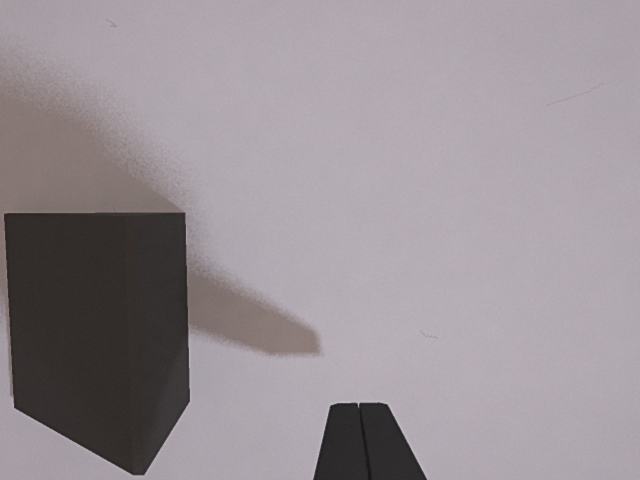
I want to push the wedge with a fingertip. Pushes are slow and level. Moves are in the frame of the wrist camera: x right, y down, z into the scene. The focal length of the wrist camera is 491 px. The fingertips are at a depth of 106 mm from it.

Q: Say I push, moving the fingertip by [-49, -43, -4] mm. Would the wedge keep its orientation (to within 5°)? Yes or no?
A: No

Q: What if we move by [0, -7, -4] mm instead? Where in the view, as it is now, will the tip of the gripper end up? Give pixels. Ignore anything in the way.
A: [359, 384]

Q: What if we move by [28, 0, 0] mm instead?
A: [489, 411]

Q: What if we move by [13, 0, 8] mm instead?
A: [413, 399]
